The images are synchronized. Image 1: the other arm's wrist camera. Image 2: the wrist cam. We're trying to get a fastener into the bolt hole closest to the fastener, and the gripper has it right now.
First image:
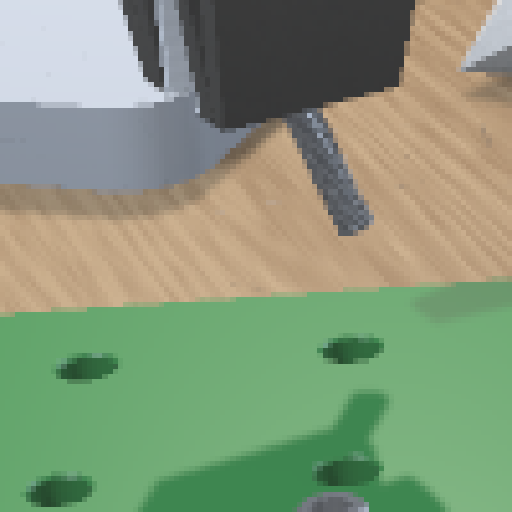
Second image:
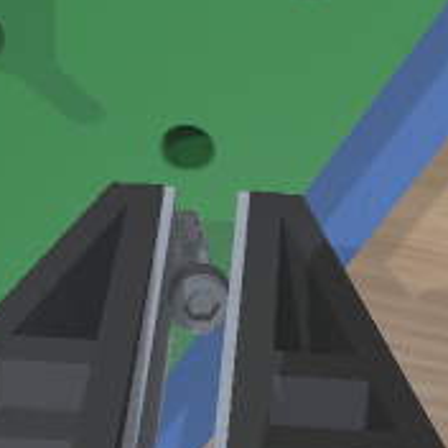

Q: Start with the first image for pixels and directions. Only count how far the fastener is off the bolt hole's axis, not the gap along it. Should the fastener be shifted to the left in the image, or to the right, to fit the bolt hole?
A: It should be shifted to the left.
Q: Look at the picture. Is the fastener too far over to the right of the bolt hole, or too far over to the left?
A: right
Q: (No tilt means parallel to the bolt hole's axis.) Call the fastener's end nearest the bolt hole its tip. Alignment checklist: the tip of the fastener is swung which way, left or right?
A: right
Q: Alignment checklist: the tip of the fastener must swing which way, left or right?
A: left
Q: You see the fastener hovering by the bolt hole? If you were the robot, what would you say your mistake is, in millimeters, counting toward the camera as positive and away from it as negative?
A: -1 mm
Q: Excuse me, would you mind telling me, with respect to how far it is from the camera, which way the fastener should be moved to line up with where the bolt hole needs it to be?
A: Nearer the camera
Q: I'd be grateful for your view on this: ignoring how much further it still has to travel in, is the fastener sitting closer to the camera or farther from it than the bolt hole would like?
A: farther
